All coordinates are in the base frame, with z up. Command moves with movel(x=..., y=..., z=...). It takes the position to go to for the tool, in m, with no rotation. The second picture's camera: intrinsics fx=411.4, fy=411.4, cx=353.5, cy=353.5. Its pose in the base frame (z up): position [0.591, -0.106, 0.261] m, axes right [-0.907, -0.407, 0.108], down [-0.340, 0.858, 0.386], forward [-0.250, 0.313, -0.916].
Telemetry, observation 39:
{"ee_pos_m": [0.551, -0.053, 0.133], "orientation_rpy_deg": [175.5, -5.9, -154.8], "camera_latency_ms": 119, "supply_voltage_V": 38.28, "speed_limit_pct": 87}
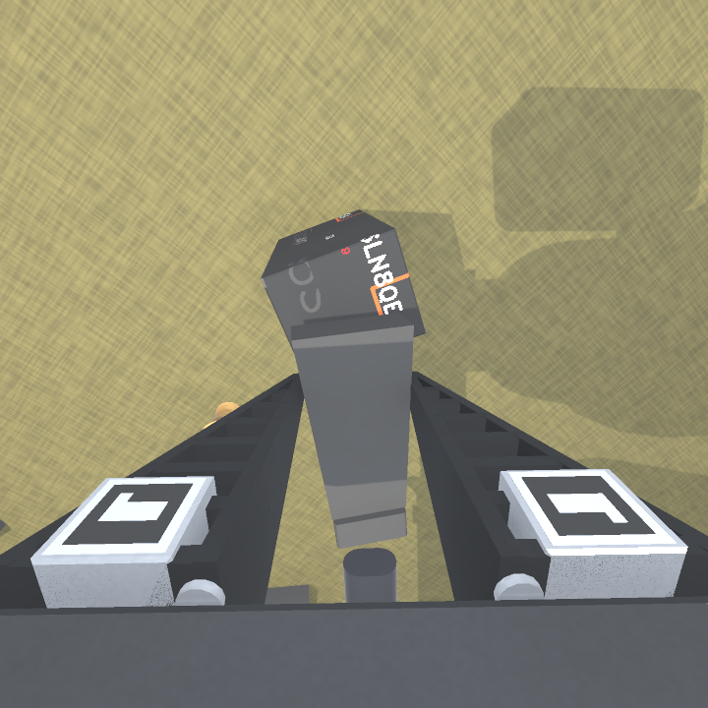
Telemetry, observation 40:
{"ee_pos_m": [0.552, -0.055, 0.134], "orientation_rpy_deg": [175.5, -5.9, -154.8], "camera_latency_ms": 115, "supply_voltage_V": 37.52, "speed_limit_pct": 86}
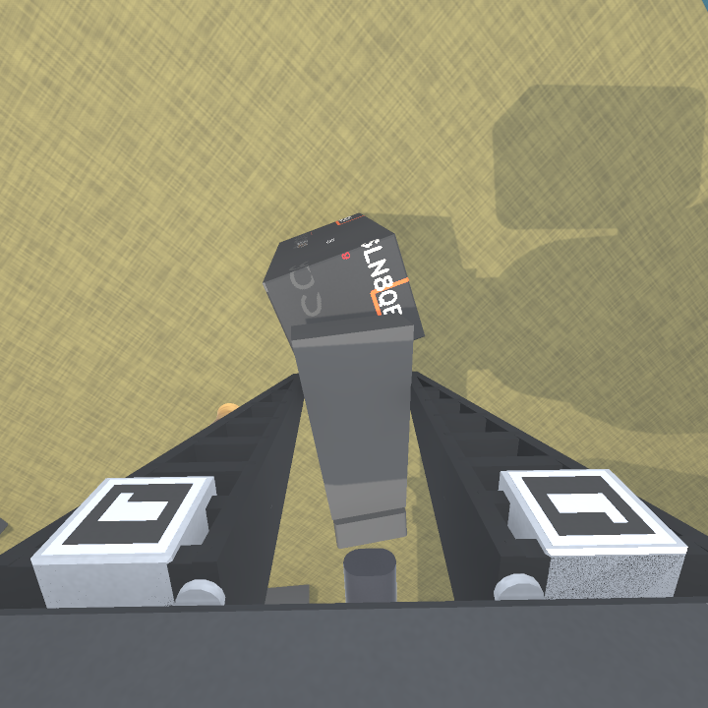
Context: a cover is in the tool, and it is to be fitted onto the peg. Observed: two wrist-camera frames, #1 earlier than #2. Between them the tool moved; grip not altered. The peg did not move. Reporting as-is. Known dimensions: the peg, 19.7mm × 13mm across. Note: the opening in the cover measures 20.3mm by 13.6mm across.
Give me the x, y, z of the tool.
[0.552, -0.055, 0.134]
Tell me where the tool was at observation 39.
[0.551, -0.053, 0.133]
